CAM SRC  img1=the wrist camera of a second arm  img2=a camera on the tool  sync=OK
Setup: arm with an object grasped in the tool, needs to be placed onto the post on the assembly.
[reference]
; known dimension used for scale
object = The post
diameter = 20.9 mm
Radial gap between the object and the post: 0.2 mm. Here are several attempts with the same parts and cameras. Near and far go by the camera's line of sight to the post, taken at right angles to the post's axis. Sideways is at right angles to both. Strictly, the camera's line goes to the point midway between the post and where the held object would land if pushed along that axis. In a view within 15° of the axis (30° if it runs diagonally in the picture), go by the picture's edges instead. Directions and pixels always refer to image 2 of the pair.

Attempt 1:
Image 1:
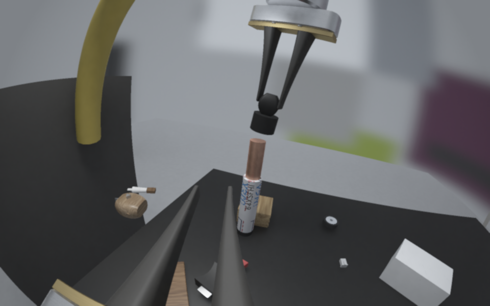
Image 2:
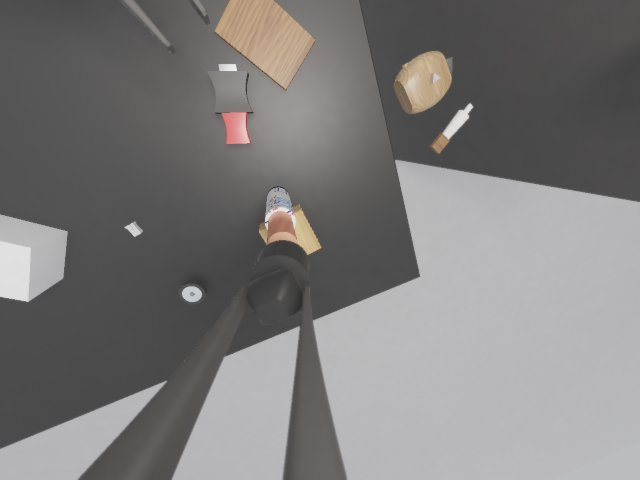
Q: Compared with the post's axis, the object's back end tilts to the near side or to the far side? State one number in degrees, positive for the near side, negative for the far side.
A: 0
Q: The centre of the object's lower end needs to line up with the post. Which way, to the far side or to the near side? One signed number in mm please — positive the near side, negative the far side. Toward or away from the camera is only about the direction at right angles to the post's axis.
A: 6.3
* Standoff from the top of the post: 12.7 mm

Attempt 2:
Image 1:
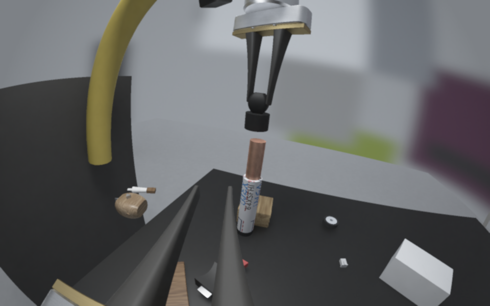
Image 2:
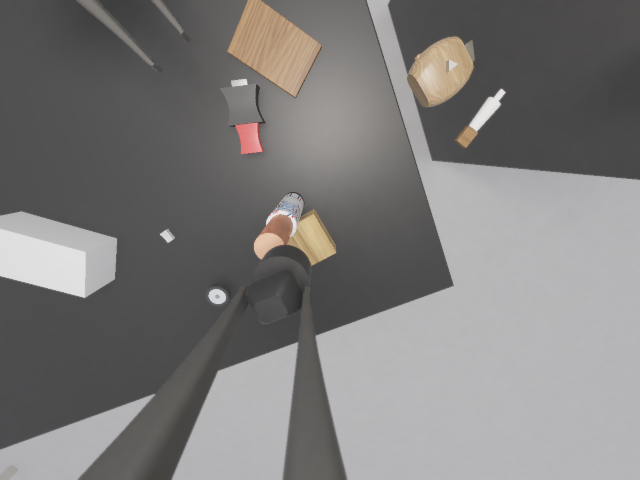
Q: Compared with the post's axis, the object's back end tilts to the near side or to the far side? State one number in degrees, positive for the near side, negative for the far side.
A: 3
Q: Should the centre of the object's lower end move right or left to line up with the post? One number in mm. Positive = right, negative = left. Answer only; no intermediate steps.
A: -15.2
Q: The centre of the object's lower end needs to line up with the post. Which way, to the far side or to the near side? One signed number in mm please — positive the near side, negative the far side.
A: 3.9
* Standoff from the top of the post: 11.9 mm
